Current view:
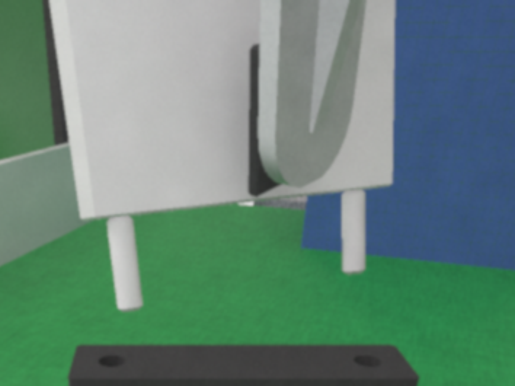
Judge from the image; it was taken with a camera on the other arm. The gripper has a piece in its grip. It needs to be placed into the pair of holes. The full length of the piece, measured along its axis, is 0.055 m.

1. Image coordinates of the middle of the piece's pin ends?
(249, 290)
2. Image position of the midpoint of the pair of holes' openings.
(239, 360)
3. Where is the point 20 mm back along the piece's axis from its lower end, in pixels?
(242, 170)
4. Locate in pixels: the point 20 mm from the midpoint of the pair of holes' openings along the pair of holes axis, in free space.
(247, 248)
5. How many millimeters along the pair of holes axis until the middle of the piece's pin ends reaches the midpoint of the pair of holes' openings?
10.4 mm
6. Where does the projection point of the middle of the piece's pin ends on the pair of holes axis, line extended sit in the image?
(243, 304)
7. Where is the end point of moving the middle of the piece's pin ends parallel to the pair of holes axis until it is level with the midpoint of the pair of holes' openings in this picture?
(245, 344)
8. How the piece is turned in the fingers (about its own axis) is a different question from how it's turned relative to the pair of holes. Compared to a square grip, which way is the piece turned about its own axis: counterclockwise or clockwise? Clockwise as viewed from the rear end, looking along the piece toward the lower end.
Clockwise
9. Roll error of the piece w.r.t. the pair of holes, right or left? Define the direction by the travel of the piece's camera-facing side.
Right
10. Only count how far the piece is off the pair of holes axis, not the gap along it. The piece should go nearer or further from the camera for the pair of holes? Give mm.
Nearer, 7.6 mm.
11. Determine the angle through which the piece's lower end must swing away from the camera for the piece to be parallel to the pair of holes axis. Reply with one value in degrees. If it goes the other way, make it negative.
11.7
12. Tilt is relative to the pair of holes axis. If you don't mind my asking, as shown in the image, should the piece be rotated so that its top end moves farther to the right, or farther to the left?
Its top end should move 7.8° farther to the right.
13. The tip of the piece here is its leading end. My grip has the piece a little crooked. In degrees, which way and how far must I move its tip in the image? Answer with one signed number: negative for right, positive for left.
7.8°
